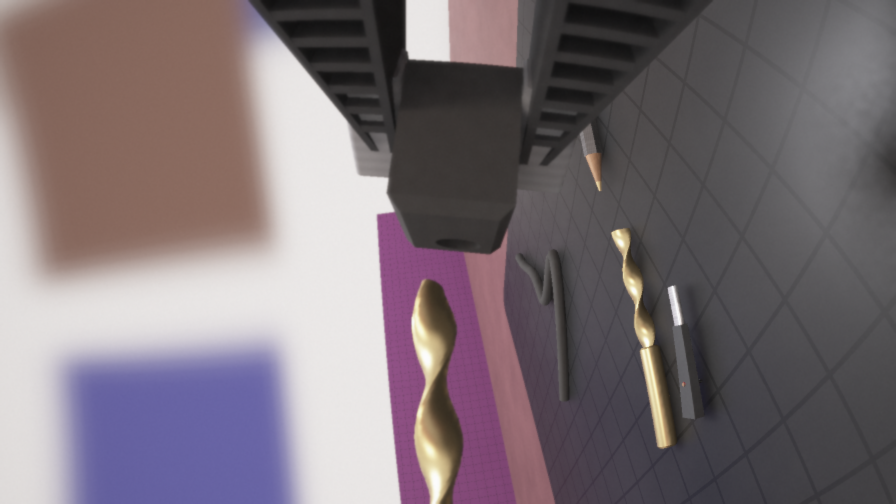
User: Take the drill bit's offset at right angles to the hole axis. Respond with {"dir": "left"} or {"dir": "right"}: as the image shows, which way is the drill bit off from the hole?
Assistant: {"dir": "left"}

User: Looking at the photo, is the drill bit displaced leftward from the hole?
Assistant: Yes

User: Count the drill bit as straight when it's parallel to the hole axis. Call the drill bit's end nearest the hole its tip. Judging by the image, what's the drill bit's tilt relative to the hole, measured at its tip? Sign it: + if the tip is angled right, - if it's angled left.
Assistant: -8°

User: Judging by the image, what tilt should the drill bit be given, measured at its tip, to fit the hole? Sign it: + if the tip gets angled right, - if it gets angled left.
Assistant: 8°

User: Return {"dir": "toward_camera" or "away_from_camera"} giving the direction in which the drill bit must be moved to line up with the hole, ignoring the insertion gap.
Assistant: {"dir": "toward_camera"}

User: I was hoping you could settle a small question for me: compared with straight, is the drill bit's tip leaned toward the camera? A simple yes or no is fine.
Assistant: No

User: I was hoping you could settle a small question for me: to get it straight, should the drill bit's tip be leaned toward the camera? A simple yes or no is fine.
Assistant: Yes

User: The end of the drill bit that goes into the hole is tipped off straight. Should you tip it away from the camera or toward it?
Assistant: toward
